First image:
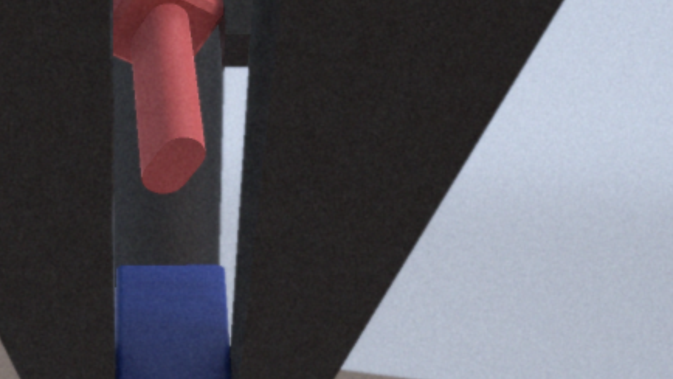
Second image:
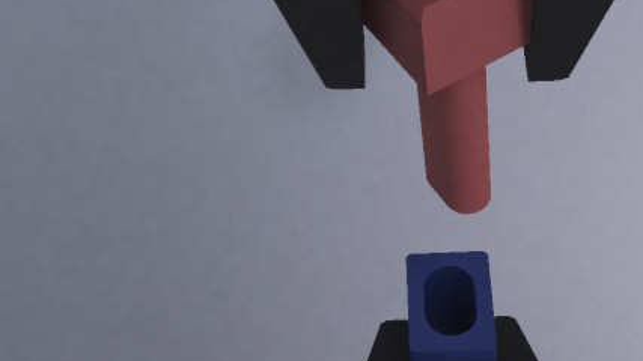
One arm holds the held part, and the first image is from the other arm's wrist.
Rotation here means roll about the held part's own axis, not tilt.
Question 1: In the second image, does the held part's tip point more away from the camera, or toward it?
away

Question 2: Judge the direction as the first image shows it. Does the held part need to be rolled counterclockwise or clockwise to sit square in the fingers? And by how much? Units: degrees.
counterclockwise, 30°

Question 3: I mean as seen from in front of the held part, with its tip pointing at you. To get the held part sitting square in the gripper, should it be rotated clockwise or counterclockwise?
counterclockwise
